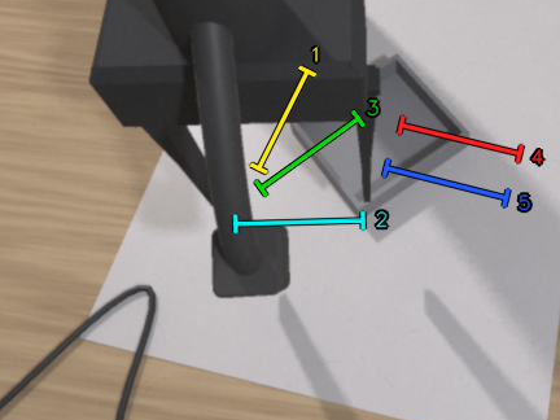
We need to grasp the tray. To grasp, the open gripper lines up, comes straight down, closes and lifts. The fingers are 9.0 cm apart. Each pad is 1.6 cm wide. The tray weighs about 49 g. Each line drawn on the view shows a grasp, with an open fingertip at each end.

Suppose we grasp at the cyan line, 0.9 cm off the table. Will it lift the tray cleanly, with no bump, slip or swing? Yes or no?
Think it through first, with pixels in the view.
Open fingertips: (235, 224) and (363, 220)
Way in: a finger hits the tray at (362, 203).
Answer: No
